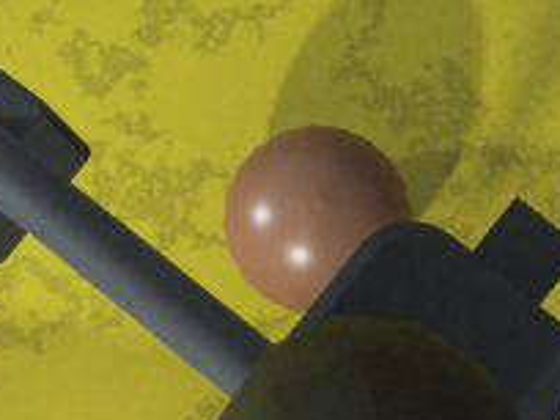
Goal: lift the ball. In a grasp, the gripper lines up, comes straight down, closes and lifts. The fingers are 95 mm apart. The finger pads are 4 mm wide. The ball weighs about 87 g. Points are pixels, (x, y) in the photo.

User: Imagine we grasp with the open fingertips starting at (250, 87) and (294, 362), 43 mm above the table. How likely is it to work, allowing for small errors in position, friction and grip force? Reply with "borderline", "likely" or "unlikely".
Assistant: borderline
